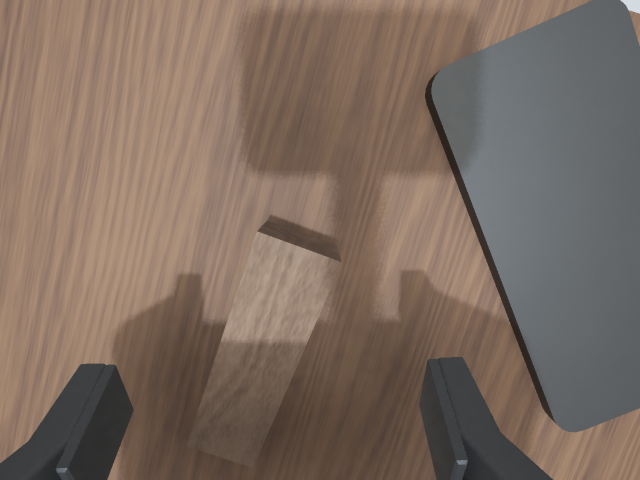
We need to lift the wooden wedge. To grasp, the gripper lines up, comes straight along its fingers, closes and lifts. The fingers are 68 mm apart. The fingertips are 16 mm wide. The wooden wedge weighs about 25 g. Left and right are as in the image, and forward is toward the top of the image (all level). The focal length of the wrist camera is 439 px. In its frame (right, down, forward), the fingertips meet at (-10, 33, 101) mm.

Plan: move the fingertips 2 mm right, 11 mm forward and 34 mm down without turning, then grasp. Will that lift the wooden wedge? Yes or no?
No

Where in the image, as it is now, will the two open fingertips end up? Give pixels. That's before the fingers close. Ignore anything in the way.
(177, 299) and (403, 295)

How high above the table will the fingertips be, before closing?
32 mm
